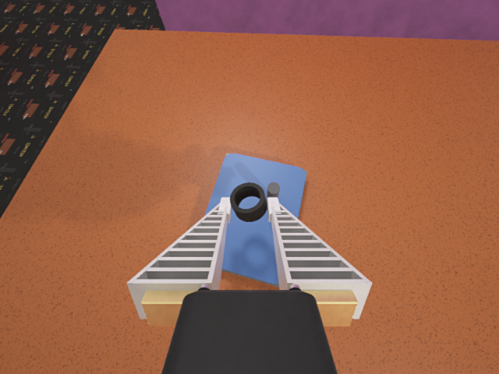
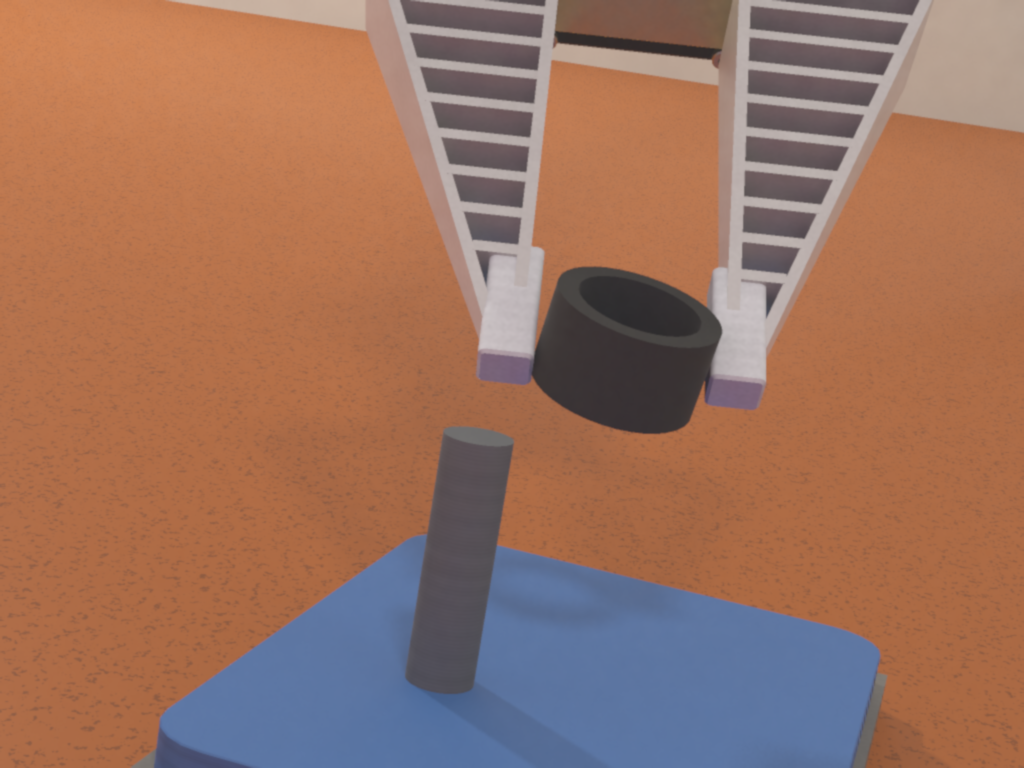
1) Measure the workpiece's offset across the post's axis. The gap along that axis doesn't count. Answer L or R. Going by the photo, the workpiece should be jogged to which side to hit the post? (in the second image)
L
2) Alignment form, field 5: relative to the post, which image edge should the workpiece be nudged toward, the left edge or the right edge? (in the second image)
Left edge
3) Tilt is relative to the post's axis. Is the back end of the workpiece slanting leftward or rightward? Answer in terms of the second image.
It slants rightward.
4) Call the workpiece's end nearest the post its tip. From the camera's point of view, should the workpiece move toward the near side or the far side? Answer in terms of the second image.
Toward the near side.
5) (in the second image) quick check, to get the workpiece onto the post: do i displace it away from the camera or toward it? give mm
toward the camera, 18.5 mm
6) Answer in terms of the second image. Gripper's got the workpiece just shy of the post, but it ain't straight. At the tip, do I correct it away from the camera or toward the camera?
Toward
